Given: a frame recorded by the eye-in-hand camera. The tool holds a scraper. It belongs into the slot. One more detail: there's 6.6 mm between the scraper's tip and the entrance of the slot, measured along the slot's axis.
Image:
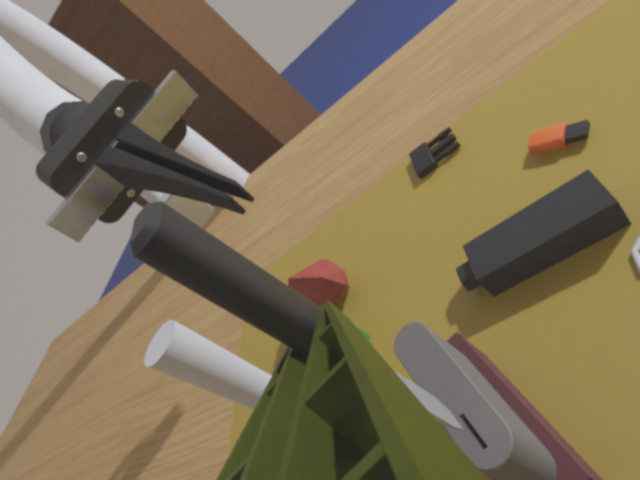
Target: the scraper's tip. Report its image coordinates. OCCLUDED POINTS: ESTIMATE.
[455, 420]

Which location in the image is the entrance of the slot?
[472, 430]

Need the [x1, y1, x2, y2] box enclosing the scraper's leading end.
[449, 411, 462, 429]

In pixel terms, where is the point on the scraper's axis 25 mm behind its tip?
[412, 393]

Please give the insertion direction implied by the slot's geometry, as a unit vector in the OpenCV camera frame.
[0.69, 0.53, 0.49]

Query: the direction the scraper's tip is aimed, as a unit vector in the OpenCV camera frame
[0.69, 0.54, 0.49]

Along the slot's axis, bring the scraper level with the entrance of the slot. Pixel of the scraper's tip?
[466, 426]

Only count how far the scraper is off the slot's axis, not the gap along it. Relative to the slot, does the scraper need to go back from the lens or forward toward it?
Forward toward the lens, 3 mm.

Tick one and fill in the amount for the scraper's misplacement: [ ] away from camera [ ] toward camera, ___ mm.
Away from camera, 3 mm

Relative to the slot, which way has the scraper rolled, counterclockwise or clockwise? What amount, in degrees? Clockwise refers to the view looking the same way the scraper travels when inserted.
0 degrees

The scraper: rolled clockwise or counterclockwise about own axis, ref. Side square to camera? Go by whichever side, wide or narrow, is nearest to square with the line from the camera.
Clockwise
